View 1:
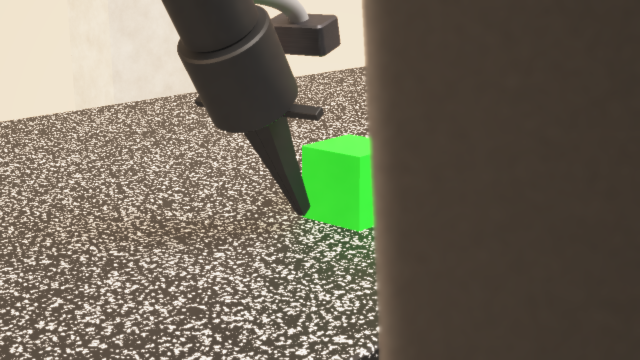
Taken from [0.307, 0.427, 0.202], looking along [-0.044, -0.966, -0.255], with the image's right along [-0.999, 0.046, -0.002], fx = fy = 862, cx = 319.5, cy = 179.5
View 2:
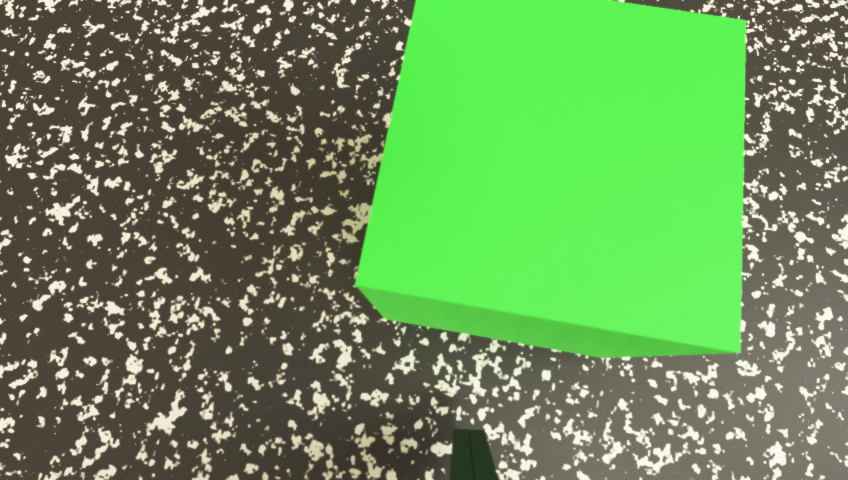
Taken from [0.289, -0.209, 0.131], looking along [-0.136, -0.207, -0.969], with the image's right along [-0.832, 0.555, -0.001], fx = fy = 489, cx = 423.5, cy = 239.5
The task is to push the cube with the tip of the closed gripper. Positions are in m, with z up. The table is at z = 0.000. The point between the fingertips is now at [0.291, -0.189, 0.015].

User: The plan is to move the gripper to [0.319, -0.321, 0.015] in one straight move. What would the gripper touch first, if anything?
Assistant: Nothing

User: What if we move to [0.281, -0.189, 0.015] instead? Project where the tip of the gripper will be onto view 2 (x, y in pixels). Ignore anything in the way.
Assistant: [503, 416]
